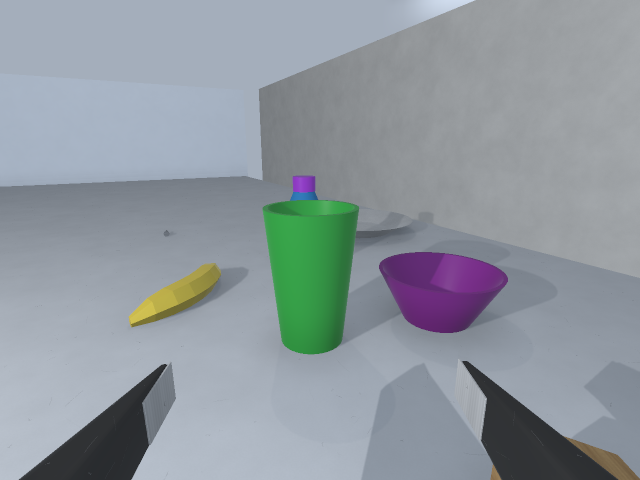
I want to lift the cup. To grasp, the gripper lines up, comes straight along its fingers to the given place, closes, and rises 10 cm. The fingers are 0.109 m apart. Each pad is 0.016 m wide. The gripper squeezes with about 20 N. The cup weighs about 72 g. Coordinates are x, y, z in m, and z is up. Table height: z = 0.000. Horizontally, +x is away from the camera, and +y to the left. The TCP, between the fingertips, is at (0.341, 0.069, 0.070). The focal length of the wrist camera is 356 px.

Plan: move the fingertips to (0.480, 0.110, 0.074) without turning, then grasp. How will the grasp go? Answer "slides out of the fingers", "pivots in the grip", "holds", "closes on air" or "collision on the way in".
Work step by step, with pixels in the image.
Open fingertips: (191, 258) and (334, 257)
Their height above the table: 0.074 m
Way in: a finger hits the cup at (336, 254).
Answer: collision on the way in

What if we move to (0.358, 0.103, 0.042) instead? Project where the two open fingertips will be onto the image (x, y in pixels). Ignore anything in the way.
(120, 410) and (361, 407)

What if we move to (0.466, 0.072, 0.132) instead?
(232, 183) and (392, 183)

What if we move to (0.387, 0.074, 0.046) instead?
(202, 364) and (409, 362)

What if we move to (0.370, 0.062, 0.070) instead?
(212, 339) and (446, 337)
